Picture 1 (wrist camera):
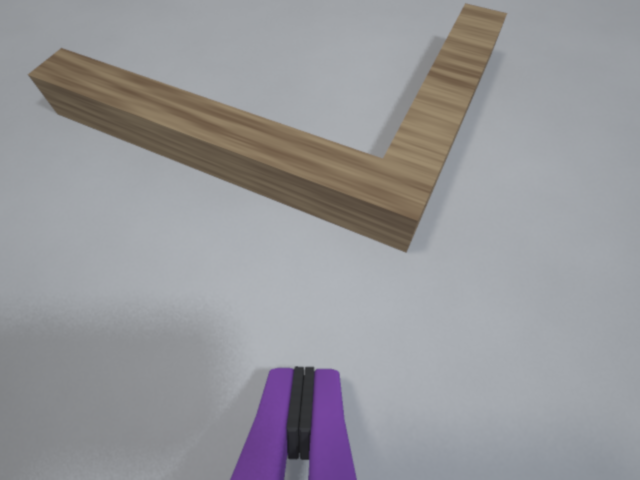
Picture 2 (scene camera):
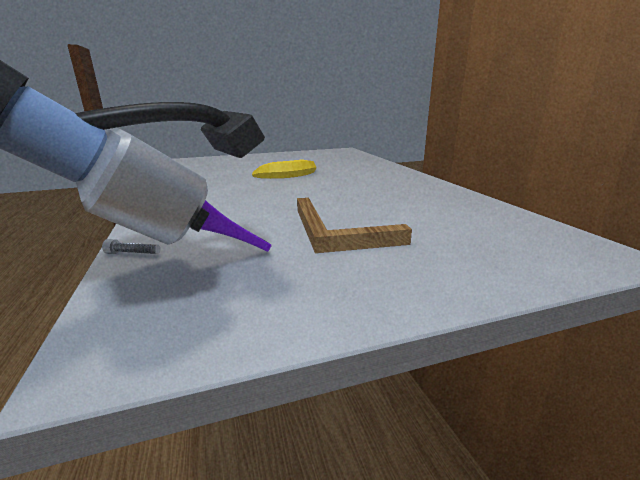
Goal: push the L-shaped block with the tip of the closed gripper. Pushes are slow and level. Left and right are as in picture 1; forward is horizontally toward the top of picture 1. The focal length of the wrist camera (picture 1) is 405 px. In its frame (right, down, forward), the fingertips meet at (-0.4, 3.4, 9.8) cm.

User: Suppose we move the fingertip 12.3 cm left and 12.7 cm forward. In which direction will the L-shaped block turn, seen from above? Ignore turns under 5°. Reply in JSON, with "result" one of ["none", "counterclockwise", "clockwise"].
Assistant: {"result": "none"}

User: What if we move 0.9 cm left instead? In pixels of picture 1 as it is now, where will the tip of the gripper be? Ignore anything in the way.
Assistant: (266, 379)

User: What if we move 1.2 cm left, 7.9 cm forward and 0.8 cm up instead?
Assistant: (270, 122)

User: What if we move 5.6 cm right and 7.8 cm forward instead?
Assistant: (475, 138)

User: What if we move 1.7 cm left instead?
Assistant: (233, 379)

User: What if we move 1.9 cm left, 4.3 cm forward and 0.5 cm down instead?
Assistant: (246, 239)
